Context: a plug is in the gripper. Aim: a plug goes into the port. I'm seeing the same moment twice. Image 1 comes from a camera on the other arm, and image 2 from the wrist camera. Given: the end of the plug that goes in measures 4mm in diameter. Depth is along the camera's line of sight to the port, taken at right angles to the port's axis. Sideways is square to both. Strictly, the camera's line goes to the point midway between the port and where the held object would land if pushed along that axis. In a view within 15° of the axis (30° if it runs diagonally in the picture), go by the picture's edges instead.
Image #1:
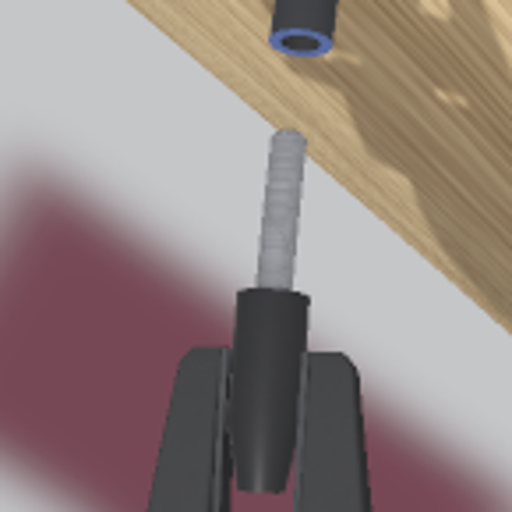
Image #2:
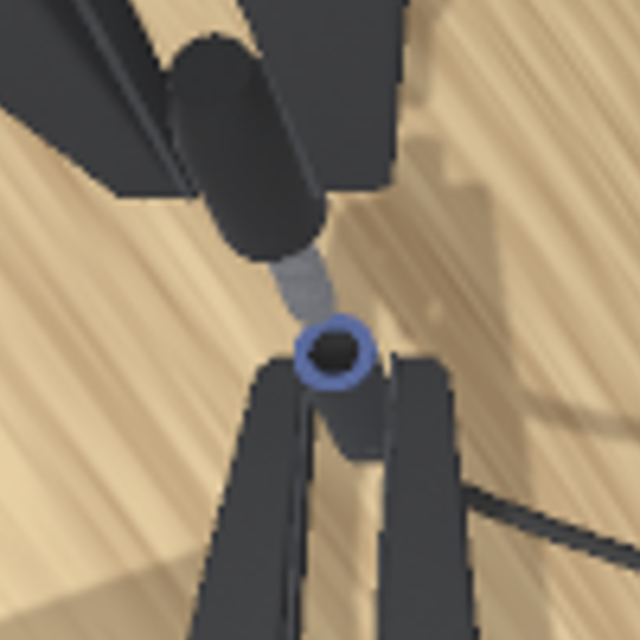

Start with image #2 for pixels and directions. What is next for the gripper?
It's lined up and straight, so push it straight in.
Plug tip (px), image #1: (289, 133)
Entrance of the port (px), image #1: (300, 43)
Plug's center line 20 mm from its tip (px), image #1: (272, 313)
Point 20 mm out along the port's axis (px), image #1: (281, 212)
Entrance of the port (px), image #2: (334, 352)
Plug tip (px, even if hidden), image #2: (313, 305)
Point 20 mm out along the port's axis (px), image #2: (294, 262)
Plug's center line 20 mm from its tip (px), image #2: (267, 200)
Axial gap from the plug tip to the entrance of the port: 11.0 mm
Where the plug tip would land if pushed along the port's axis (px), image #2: (334, 352)
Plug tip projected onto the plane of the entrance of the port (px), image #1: (300, 43)
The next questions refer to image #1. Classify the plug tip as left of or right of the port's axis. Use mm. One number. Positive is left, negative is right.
0.0
